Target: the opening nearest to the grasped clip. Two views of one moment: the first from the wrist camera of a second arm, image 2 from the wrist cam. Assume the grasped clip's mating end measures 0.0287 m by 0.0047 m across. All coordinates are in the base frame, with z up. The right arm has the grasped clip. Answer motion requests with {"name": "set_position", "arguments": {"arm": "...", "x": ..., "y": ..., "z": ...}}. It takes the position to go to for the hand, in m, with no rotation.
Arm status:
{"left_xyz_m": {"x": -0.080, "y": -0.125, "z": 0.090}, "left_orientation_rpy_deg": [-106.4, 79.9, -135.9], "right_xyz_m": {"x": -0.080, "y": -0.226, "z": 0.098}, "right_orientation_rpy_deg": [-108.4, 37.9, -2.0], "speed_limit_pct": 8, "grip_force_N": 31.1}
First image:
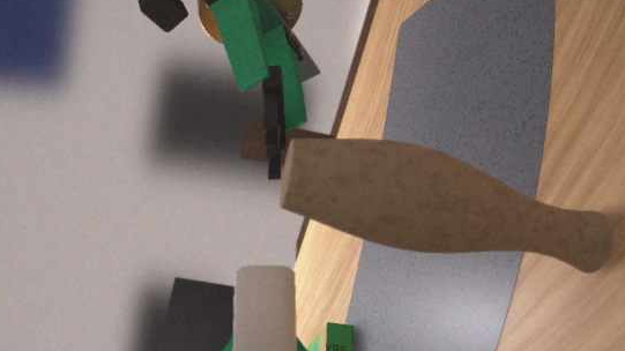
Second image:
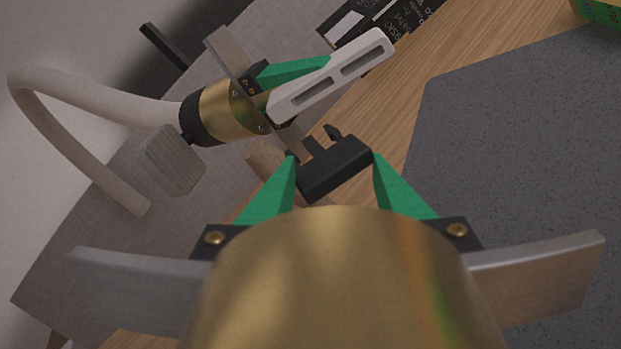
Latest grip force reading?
31.1 N
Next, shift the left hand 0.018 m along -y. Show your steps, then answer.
Now at {"x": -0.080, "y": -0.125, "z": 0.090}
Move by {"x": 0.000, "y": -0.018, "z": 0.000}
x: -0.080 + 0.000 = -0.080
y: -0.125 - 0.018 = -0.143
z: 0.090 + 0.000 = 0.090
Answer: {"name": "set_position", "arguments": {"arm": "left", "x": -0.080, "y": -0.143, "z": 0.090}}
